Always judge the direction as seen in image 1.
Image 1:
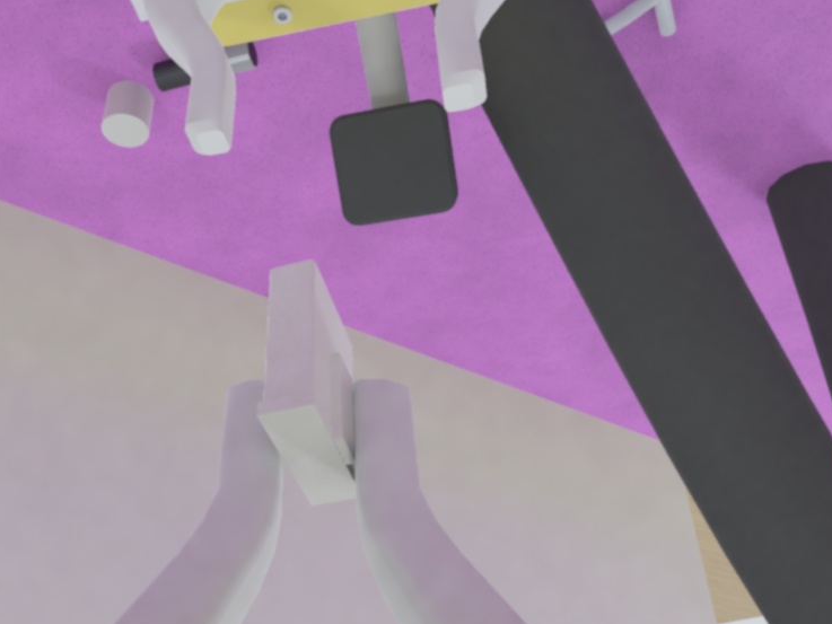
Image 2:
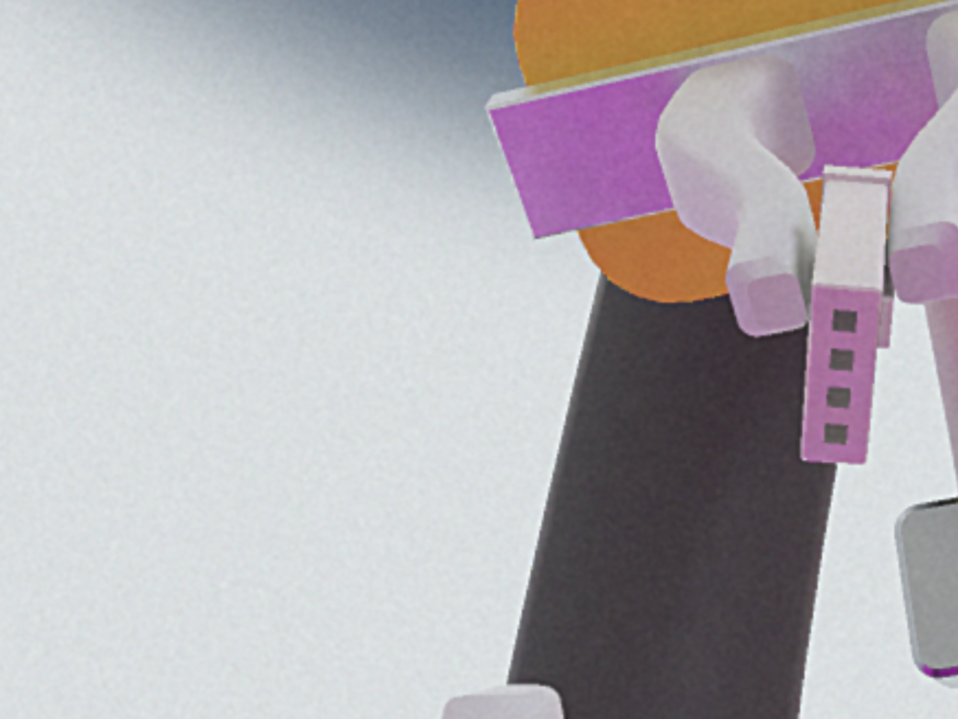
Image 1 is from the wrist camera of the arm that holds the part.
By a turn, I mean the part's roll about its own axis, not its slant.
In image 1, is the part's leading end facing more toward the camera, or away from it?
Away
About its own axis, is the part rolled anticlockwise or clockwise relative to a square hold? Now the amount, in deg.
Anticlockwise, 18°
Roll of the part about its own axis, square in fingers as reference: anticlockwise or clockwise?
Anticlockwise
